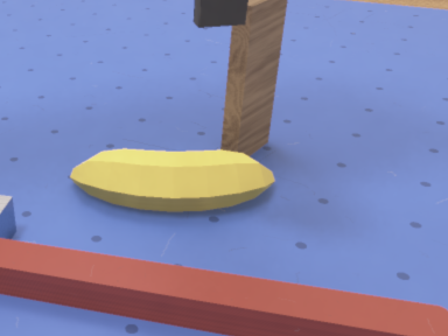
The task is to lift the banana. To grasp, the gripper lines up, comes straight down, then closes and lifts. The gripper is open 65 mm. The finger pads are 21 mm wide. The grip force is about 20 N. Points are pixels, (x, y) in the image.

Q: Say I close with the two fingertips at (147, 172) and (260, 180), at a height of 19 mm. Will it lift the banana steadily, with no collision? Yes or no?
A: No
